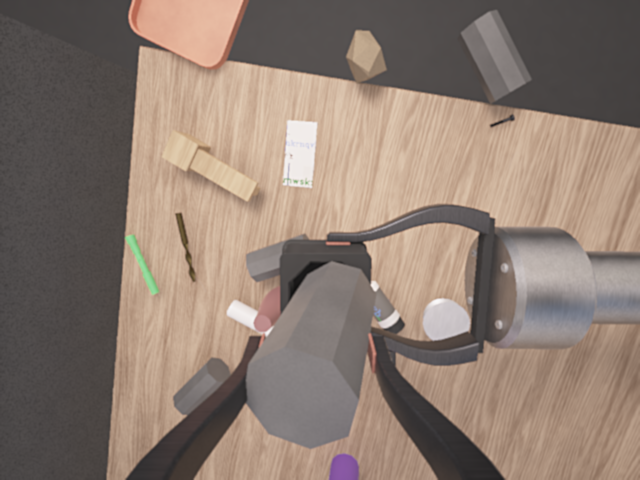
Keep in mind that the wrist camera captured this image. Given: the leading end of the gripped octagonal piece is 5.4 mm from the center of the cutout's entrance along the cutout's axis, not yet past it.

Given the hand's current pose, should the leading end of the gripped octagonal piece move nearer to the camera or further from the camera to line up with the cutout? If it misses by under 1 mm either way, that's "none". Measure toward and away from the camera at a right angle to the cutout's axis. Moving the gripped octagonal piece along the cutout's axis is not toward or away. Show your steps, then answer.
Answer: Leading end at (338, 296), cutout at (325, 297)
Gap along the axis ≈ 5.4 mm
Pushed straight in, it lands at (338, 293)
Its miss has a component of 2.5 px nearer to the camera
Scale that way ≈ 1.7 px/mm
Offset = 2.5 / 1.7 = 1.5 mm
Answer: Further
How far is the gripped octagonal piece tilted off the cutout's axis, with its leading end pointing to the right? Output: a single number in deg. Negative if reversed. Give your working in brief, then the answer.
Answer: Leading end at (338, 296)
50 mm back along its center line: (317, 350)
If it were straight, that would be at (346, 337)
The difference has a component of 30.0 px to the left
At about 2.44 px/mm, that's 30.0 / 2.44 = 12.3 mm
Its rear end leans asin(12.3 / 50) = 14° that way, so its leading end points to the right
Answer: 14
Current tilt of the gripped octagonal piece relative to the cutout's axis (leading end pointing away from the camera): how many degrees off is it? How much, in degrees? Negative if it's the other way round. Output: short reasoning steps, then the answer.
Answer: Leading end at (338, 296)
50 mm back along its center line: (317, 350)
If it were straight, that would be at (346, 337)
The difference has a component of 11.8 px further from the camera
At about 2.28 px/mm, that's 11.8 / 2.28 = 5.2 mm
Its rear end leans asin(5.2 / 50) = 6° that way, so its leading end points nearer to the camera
Answer: -6
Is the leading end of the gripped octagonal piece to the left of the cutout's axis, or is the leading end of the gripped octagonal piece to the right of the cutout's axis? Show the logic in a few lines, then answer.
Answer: Leading end at (338, 296), cutout at (325, 297)
Gap along the axis ≈ 5.4 mm
Pushed straight in, it lands at (338, 293)
Its miss has a component of 13.0 px to the right
Scale that way ≈ 1.77 px/mm
Offset = 13.0 / 1.77 = 7.3 mm
Answer: Right
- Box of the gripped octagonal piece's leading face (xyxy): [303, 262, 375, 328]
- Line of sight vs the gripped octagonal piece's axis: 28°
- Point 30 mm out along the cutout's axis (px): (326, 318)
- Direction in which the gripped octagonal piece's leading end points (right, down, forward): [0.22, -0.29, 0.93]
